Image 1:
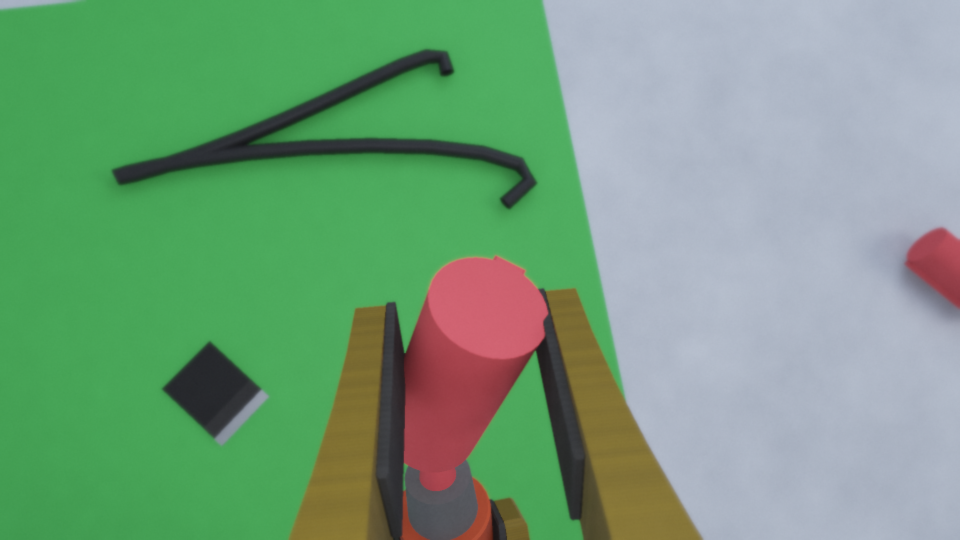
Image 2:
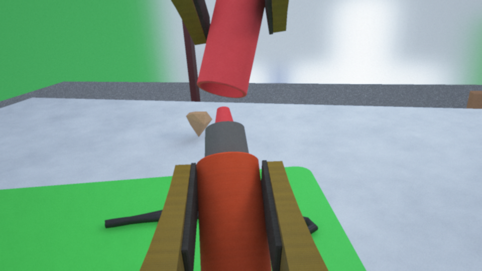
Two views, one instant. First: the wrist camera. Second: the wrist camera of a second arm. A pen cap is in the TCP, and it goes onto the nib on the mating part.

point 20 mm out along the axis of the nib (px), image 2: (219,64)
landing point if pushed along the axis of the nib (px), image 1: (433,451)
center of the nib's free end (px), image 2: (223,109)
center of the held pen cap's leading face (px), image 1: (430,426)

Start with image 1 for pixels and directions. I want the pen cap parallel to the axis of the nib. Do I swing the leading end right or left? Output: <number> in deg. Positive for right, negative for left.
17
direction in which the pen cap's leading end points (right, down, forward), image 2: [-0.20, 0.97, -0.13]
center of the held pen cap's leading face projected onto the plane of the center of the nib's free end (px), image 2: (223,109)

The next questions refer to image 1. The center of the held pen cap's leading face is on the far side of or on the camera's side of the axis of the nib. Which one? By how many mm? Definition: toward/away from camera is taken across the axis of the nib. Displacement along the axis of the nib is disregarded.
camera's side, 0.2 mm
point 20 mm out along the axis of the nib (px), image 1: (423,384)

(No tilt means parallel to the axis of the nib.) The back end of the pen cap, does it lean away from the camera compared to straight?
No

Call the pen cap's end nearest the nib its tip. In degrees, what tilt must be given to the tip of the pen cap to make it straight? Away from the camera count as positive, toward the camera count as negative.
-15°
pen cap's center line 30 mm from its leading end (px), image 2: (237,18)
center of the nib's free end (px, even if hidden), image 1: (433,450)
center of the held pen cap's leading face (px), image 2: (221,90)

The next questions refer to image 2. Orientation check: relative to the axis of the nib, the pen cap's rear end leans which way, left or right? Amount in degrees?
right, 16 deg

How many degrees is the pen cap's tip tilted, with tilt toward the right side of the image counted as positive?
-16°
